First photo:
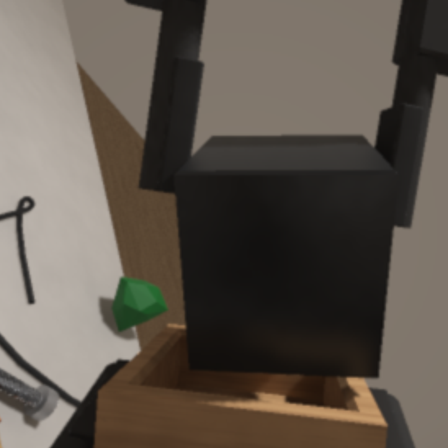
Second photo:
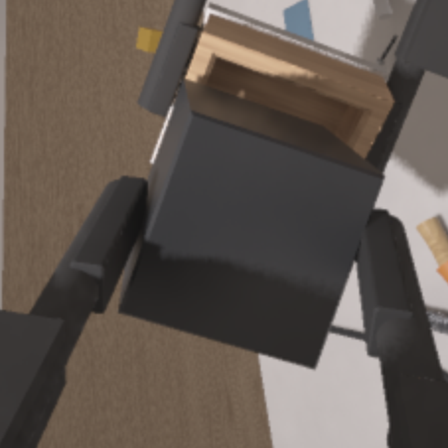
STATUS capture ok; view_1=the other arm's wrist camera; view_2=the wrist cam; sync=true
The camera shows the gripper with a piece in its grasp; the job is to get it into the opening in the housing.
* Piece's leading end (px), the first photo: (283, 325)
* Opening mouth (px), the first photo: (249, 361)
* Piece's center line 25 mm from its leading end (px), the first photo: (283, 258)
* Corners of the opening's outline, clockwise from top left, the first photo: (182, 330), (328, 345), (350, 407), (136, 382)
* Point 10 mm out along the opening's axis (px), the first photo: (251, 331)
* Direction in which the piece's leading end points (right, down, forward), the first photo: [0.03, 0.93, 0.35]
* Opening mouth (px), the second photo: (262, 150)
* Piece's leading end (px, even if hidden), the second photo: (228, 171)
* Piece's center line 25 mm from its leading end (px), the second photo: (237, 196)
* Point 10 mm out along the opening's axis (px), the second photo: (261, 165)
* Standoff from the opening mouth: 11.5 mm
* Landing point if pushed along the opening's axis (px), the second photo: (231, 154)
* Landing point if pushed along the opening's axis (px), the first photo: (280, 358)

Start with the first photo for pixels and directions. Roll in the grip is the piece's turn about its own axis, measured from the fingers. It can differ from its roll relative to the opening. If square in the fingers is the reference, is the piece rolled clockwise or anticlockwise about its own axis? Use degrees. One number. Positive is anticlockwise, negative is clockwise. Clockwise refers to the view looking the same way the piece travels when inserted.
-14.7

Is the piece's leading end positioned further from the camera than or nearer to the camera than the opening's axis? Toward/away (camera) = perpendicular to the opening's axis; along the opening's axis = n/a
Further

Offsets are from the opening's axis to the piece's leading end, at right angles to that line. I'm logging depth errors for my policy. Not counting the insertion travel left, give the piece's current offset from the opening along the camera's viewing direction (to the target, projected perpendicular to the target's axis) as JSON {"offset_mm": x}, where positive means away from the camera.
{"offset_mm": 6.2}

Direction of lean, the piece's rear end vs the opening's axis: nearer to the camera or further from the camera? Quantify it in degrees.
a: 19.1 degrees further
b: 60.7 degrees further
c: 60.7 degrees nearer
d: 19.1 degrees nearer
d

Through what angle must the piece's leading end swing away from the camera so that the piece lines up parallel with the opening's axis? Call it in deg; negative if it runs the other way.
-19.1

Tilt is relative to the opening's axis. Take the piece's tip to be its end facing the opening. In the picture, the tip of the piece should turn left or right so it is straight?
left
